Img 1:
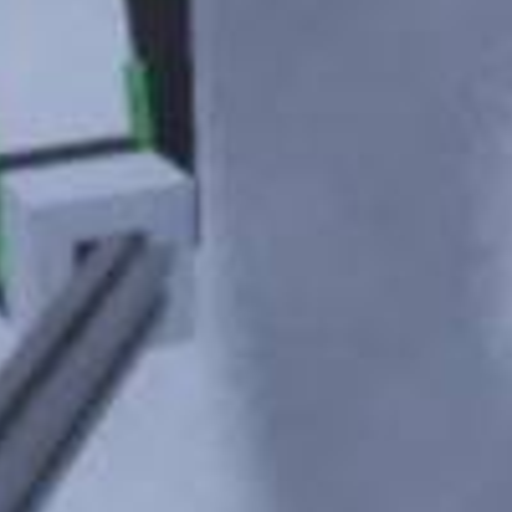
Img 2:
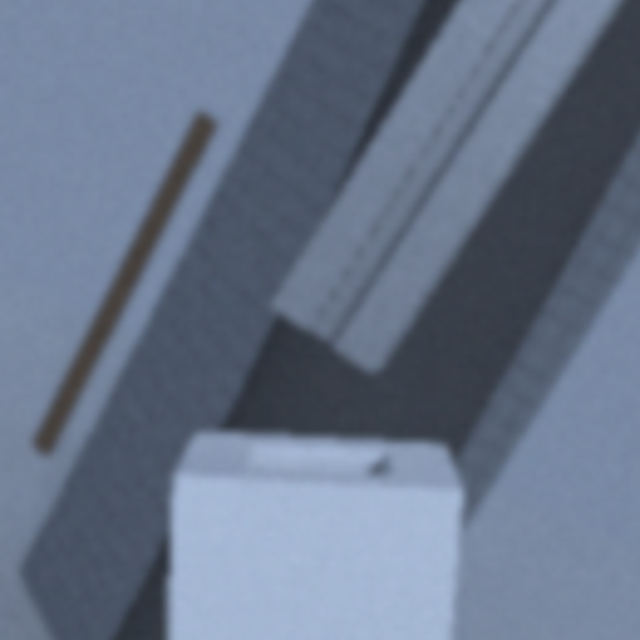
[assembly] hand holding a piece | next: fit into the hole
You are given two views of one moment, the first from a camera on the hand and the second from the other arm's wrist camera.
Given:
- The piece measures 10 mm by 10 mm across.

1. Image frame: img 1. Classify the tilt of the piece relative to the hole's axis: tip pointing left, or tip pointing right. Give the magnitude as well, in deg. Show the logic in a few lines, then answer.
Tip at (136, 275)
50 mm back along its center line: (36, 415)
If it were straight, that would be at (264, 395)
The difference has a component of 208.3 px left
At about 8.46 px/mm, that's 208.3 / 8.46 = 24.6 mm
Its back end leans asin(24.6 / 50) = 29° that way, so its tip points right
Answer: Right, 29°
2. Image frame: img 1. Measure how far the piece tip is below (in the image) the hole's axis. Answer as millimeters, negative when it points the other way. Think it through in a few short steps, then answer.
Tip at (136, 275), hole at (115, 275)
Gap along the axis ≈ 10.9 mm
Pushed straight in, it lands at (114, 255)
Its miss has a component of 20.6 px toward the top of the picture
Scale that way ≈ 6.83 px/mm
Offset = 20.6 / 6.83 = 3.0 mm
Answer: -3.0
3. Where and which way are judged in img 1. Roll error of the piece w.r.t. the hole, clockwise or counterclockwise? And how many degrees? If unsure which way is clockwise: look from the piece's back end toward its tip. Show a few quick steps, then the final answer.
Across its tip, its midline runs from (100, 271) to (171, 280)
Matched to the hole, that would run from (100, 275) to (172, 275)
So it's rolled about 8° clockwise
Answer: Clockwise, 8°
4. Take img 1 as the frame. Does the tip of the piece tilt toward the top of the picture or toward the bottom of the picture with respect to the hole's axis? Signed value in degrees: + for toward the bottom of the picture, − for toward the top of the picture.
-4
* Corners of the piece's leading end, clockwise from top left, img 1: (104, 236), (176, 245), (167, 315), (97, 304)
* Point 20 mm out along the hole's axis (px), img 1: (157, 315)
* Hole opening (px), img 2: (319, 459)
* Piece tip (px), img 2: (327, 338)
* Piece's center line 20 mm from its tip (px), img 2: (460, 131)
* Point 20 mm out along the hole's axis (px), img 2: (332, 228)
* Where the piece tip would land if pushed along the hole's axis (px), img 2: (320, 464)
